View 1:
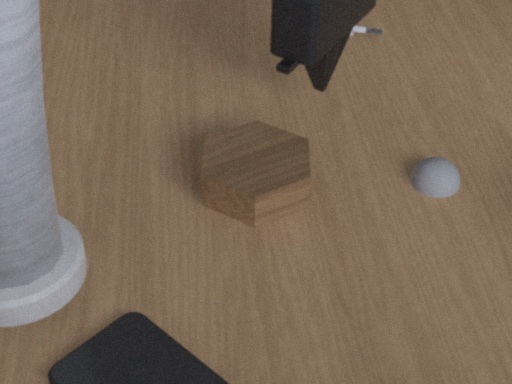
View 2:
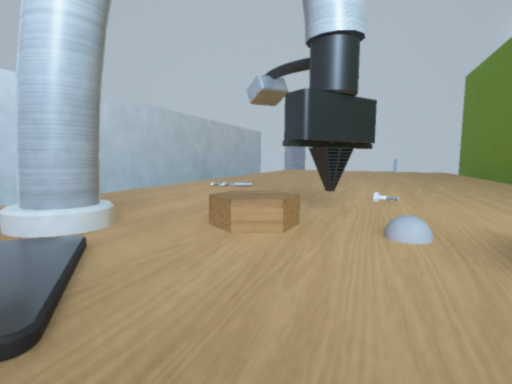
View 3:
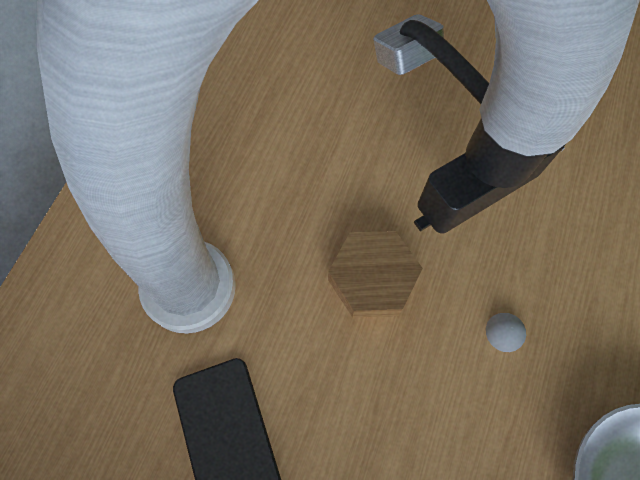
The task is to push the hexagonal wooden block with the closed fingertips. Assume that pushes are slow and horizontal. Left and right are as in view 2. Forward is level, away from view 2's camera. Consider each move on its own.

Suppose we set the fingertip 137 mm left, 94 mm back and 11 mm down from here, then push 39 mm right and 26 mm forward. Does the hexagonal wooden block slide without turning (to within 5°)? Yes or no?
Yes

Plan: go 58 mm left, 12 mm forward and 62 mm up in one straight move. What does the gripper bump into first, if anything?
Nothing

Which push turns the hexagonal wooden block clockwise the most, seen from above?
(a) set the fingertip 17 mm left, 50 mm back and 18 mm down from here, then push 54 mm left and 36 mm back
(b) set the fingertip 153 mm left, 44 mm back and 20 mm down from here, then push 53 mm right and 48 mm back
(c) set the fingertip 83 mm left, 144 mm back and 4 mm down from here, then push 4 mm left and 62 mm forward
(a)

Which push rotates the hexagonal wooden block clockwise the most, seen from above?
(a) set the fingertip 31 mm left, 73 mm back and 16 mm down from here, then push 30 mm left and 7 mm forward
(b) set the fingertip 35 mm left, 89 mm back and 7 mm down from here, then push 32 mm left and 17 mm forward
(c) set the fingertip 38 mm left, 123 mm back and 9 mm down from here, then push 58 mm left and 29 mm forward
(c)

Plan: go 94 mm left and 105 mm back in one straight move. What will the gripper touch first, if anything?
The hexagonal wooden block

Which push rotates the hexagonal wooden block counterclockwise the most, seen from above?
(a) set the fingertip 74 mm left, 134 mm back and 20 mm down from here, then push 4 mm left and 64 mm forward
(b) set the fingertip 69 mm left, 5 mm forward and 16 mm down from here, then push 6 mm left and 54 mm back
(a)
